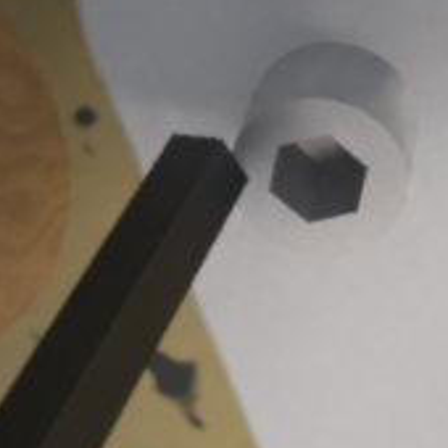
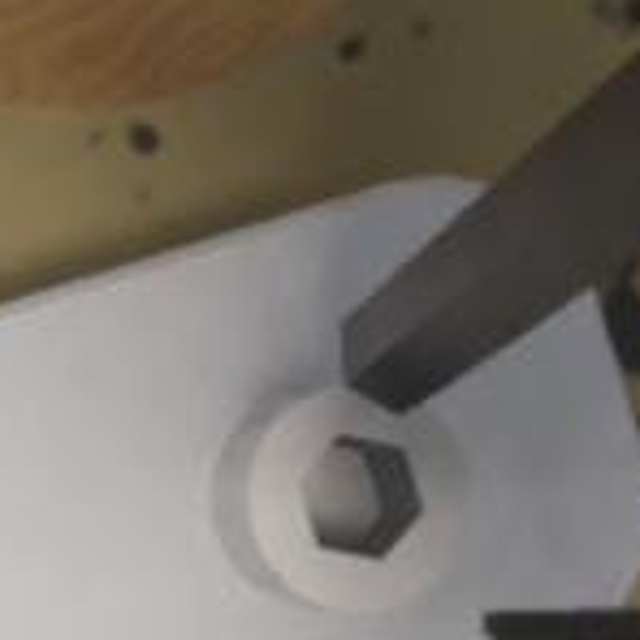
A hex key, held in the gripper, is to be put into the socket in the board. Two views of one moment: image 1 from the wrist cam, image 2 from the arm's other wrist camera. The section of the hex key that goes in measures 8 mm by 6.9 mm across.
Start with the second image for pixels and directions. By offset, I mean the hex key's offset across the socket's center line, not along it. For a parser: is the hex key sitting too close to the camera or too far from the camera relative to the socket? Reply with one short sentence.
It is too far from the camera.
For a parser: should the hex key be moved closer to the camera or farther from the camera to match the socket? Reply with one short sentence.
It should be moved closer to the camera.
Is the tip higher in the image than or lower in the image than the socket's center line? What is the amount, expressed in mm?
8 mm higher
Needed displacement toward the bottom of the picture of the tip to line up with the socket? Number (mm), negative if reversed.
8
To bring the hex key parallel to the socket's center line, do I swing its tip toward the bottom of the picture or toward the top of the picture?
Up
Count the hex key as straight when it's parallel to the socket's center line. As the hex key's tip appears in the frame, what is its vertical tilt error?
Tip tilted down
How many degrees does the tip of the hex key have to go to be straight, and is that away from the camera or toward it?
2.1°, toward the camera
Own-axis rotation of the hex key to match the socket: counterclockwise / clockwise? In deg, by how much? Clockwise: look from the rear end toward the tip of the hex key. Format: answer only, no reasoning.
17.4 degrees counterclockwise
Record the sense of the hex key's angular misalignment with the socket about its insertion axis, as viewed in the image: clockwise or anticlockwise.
clockwise
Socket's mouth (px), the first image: (318, 179)
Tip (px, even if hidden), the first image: (202, 170)
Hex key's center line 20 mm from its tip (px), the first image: (113, 320)
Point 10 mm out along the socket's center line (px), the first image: (300, 244)
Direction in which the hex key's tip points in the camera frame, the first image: [0.21, -0.51, 0.83]
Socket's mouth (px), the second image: (361, 497)
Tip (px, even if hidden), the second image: (394, 355)
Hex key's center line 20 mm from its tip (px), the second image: (479, 288)
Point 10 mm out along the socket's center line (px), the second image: (407, 494)
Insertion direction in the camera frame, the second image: [-0.22, 0.05, 0.98]
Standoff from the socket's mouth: 2 mm
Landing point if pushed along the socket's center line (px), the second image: (383, 357)
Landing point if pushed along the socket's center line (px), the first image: (208, 156)
